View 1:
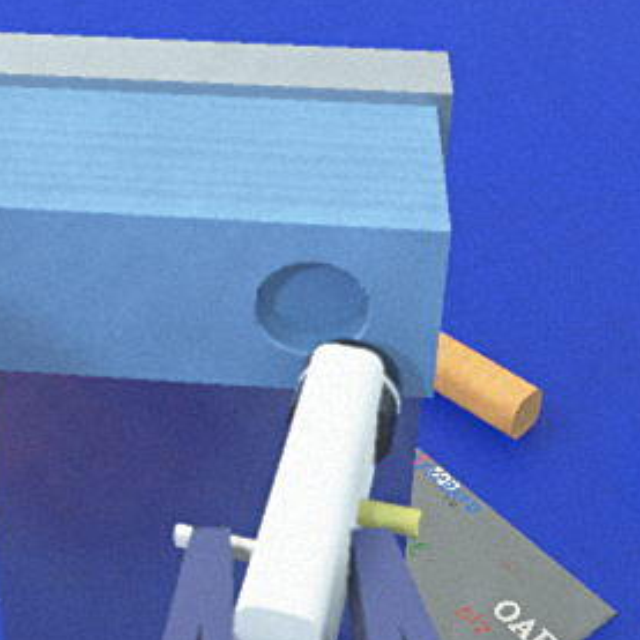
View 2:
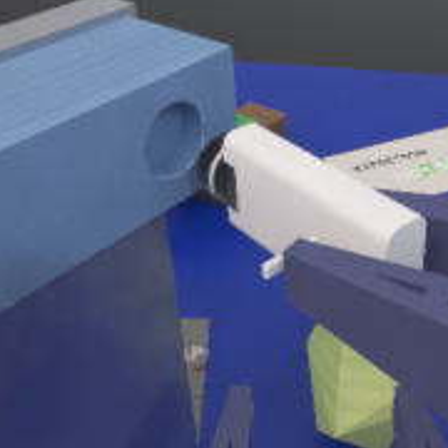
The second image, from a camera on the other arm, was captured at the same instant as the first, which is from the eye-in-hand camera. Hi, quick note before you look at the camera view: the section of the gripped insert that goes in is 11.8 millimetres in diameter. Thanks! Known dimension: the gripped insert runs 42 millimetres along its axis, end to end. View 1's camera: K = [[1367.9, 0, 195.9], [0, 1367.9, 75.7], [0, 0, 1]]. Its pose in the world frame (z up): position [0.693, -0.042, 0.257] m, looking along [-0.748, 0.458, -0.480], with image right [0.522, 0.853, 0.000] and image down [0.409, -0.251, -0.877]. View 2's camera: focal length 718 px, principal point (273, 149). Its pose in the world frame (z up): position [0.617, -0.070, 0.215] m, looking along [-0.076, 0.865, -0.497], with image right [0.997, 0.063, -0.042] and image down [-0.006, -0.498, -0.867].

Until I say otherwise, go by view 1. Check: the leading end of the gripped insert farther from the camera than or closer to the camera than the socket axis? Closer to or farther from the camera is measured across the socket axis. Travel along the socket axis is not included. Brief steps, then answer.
View 1: tip at (353, 377), socket at (311, 309)
View 2: tip at (223, 161), socket at (176, 140)
Let g be the gap along the axis, d the offset away from view 1's camera, and s the offset to the right in view 1
s ≈ 5.0 mm
In view 1 it looks 7.5 mm out along the axis: 0.62 g + 0.79 d - 0.02 s = 7.5
In view 2 it looks 0.2 mm across the axis (down is positive): 0.74 d - 0.68 s = 0.2
Solving: g = 6.1 mm, d = 4.9 mm
=> Farther

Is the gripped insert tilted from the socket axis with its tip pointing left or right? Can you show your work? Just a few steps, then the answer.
Tip at (353, 377)
30 mm back along its center line: (301, 578)
If it were straight, that would be at (355, 584)
The difference has a component of 54.5 px left
At about 10.34 px/mm, that's 54.5 / 10.34 = 5.3 mm
Its rear end leans asin(5.3 / 30) = 10° that way, so its tip points right
=> Right
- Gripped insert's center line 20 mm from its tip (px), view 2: (298, 210)
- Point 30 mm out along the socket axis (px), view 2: (313, 198)
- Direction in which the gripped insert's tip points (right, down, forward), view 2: [-0.63, -0.37, 0.68]
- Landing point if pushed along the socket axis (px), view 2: (200, 151)
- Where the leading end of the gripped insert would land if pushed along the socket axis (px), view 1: (353, 343)

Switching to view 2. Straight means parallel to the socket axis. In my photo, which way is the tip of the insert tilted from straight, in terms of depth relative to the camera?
Away from the camera

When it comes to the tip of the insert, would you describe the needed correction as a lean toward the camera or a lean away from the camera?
Toward
